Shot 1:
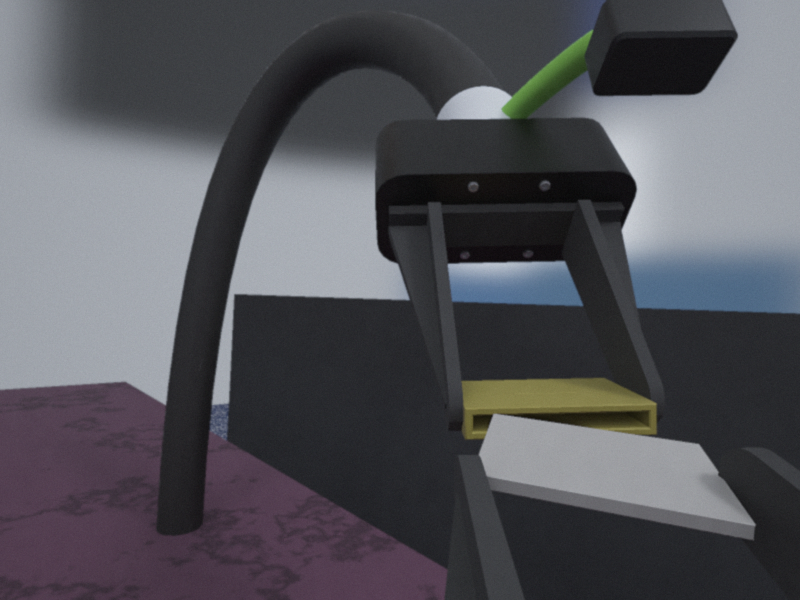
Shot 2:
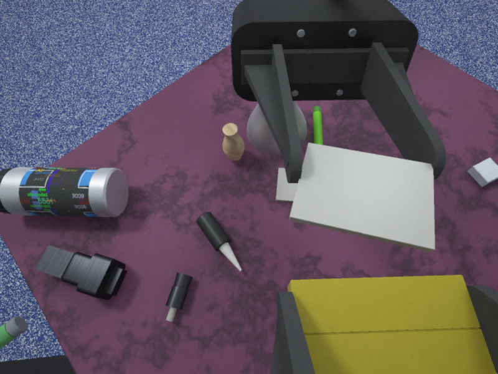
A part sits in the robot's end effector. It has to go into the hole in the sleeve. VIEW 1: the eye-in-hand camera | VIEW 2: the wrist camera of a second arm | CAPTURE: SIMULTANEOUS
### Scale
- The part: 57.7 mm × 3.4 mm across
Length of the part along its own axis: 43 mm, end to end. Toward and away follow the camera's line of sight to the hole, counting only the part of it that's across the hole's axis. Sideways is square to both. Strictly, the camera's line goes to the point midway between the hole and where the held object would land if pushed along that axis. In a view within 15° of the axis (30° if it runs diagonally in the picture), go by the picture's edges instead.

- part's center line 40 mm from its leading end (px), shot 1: (601, 498)

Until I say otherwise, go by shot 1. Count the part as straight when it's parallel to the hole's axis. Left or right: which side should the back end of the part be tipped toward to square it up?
Right

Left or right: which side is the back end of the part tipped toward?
Left

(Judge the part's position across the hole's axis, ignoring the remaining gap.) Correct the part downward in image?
Yes

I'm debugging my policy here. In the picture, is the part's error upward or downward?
Upward

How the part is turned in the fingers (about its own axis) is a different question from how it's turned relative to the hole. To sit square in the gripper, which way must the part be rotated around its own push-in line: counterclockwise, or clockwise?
It must be rotated counterclockwise, by 4 degrees.

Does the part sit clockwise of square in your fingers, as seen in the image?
Yes
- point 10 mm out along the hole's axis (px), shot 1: (572, 431)
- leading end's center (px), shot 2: (357, 234)
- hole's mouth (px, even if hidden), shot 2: (371, 280)
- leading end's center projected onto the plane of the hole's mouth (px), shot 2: (367, 279)
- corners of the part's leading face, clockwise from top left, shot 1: (493, 413), (698, 444), (697, 455), (493, 423)
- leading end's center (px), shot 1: (590, 433)
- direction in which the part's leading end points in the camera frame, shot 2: [-0.28, 0.81, -0.51]
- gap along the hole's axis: 1.82 cm

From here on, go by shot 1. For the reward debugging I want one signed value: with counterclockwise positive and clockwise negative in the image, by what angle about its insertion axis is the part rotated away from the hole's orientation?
-5°

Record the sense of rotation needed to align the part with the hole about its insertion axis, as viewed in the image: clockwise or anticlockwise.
anticlockwise

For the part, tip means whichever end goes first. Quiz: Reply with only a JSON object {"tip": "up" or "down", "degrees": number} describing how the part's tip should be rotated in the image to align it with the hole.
{"tip": "down", "degrees": 4}

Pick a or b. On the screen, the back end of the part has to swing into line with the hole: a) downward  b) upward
b
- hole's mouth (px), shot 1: (561, 421)

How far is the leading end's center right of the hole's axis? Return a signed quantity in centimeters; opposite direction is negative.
+0.25
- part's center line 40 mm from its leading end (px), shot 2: (366, 159)
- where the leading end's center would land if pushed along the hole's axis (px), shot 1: (569, 416)

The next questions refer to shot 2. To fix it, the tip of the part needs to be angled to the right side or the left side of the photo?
It needs to be angled to the right side.
